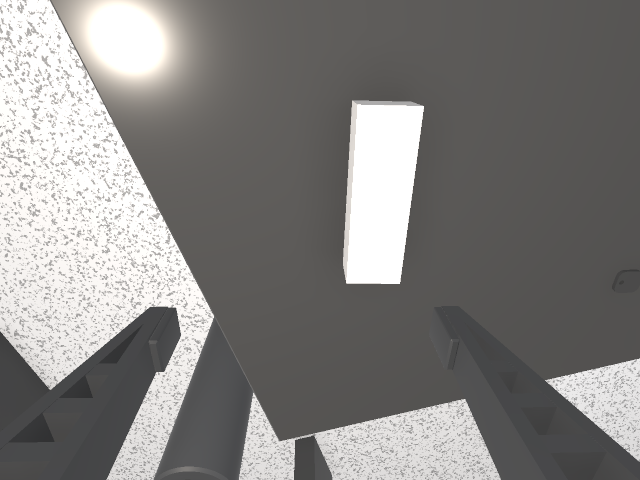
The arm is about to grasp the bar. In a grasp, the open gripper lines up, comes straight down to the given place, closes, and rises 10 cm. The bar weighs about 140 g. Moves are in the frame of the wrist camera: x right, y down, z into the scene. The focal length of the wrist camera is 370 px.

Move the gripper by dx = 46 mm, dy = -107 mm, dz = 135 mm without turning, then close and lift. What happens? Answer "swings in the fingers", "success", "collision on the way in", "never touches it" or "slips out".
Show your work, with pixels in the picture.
Open fingertips: (331, 108) and (440, 110)
Their height above the table: 12 mm
Way in: clear.
The fingers overlap it by 18 mm from their tips.
Width at the pads: 39 mm
Once gripped, the pads press on it head-on.
Weight: about 140 g
Center of mass: (377, 196), 60 mm horizontally from the middle of where it's gripped
The pads can hold that.
Answer: success

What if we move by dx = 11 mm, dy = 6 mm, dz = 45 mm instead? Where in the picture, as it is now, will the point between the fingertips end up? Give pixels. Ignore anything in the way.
(336, 312)

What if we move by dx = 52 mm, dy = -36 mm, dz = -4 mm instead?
(498, 191)

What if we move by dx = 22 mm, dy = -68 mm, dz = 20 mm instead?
(374, 104)

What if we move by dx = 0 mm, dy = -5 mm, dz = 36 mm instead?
(310, 286)
